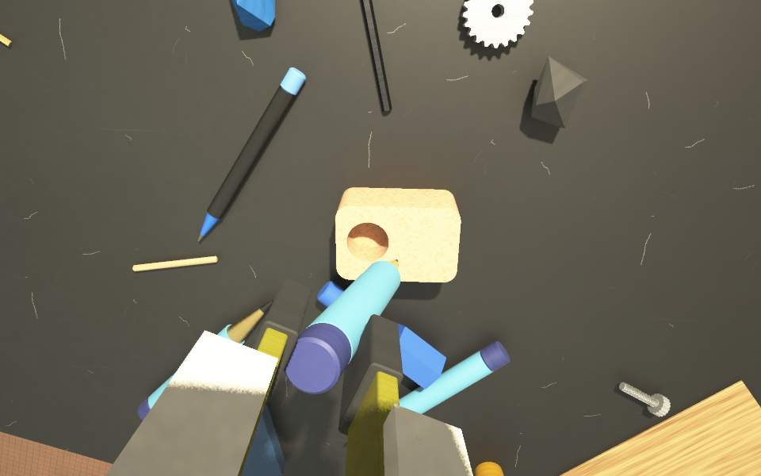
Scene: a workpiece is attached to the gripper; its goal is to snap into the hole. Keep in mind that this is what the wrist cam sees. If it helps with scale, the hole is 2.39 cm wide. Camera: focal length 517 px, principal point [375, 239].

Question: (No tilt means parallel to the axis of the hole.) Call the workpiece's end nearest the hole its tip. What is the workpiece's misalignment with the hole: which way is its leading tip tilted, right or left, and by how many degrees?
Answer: Right, 10.4 degrees
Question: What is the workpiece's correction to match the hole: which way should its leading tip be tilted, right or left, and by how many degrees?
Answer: Left, 10.4 degrees
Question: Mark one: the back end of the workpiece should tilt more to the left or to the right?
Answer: right
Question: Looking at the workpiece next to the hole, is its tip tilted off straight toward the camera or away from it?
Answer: Its tip is tilted off away from the camera.
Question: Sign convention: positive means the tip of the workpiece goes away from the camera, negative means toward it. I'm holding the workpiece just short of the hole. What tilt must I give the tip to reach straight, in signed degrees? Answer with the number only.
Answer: -12.1
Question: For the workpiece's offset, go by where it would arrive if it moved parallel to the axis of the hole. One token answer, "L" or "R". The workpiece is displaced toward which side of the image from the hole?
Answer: R
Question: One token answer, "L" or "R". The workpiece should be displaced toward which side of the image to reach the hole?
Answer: L
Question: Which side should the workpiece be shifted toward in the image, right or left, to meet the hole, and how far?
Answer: Left, 16.6 mm
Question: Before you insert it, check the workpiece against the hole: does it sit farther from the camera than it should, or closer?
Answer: Farther
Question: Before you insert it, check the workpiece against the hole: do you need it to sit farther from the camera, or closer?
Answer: Closer
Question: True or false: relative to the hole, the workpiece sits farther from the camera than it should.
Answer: True
